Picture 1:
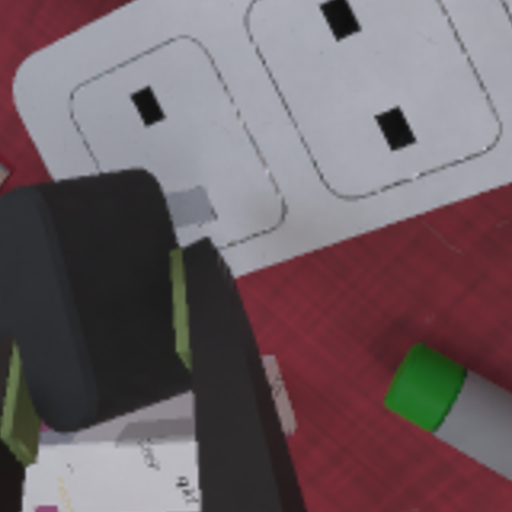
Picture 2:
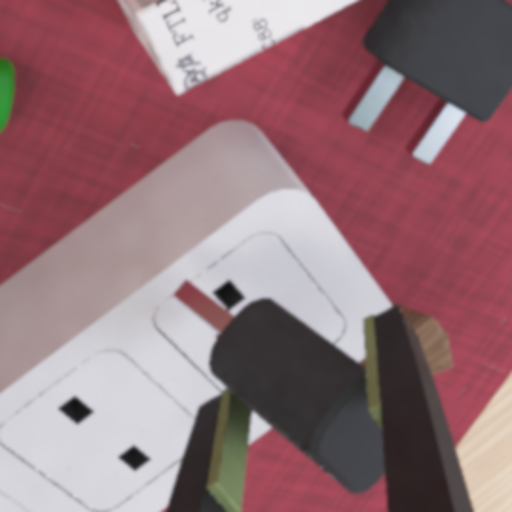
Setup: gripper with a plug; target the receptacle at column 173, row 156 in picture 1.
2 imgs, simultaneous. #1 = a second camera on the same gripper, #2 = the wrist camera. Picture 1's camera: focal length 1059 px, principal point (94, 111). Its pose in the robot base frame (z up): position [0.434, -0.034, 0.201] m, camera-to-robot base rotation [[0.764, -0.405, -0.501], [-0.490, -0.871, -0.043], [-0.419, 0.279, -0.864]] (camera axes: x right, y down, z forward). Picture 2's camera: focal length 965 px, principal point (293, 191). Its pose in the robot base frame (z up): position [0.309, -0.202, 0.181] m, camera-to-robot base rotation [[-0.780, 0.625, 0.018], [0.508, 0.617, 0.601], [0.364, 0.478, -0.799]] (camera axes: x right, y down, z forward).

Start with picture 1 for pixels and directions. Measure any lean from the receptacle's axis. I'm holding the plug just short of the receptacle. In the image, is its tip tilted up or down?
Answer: Down
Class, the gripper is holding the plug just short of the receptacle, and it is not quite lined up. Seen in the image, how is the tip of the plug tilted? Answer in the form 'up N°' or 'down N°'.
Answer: down 7.1°
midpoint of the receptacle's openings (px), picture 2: (254, 323)
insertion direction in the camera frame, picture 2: [-0.36, -0.48, 0.80]
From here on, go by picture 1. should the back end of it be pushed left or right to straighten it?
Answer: right
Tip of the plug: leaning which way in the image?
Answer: Right
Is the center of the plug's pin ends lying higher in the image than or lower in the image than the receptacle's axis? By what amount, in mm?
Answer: 15.0 mm lower
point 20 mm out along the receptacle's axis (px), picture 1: (133, 191)
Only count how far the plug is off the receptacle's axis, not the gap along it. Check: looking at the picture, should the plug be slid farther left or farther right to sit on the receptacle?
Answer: Farther left
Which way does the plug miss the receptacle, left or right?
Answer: right
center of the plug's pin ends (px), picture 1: (221, 262)
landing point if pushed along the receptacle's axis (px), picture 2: (190, 283)
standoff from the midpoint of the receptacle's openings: 11.1 mm
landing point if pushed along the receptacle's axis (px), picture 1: (239, 239)
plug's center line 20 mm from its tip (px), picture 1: (143, 282)
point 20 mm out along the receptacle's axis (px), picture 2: (286, 380)
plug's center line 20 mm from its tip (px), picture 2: (274, 368)
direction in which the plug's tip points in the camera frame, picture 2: [-0.72, -0.46, 0.53]
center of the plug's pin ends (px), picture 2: (205, 313)
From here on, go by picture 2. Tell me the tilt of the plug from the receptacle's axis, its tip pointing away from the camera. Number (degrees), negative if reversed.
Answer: -15.8
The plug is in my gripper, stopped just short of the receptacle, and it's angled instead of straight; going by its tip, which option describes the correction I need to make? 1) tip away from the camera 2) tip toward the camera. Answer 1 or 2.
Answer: 1
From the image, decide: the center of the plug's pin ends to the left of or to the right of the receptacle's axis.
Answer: left
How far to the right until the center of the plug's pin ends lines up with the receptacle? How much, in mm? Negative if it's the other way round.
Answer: +8.2
